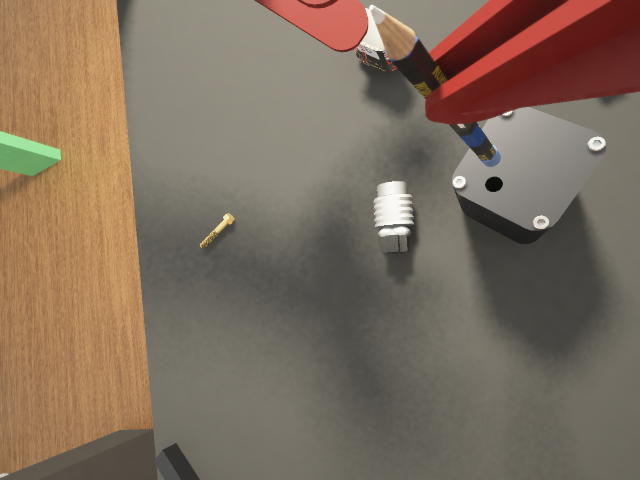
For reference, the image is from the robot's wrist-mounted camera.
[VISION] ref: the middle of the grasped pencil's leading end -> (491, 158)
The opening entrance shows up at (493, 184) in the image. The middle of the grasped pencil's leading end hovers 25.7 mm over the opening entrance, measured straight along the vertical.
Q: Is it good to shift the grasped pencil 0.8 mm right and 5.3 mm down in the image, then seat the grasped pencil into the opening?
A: No. Tilt the grasped pencil's tail end 10° right and 3° up in the image, pivoting on its bottom. Then make that move, and slide it straight in.
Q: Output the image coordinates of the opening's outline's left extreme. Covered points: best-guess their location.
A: (485, 185)
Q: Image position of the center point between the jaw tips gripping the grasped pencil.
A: (440, 99)
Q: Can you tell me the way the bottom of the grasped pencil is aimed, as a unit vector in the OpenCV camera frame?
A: [0.58, 0.03, 0.81]
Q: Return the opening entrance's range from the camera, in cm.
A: 20.7 cm
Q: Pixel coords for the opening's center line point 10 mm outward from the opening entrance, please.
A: (494, 179)
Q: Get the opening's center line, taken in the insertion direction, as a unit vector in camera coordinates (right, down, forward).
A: [0.44, 0.09, 0.89]
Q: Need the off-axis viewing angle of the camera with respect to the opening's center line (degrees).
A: 14
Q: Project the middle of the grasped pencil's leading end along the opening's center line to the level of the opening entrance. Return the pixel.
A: (491, 174)
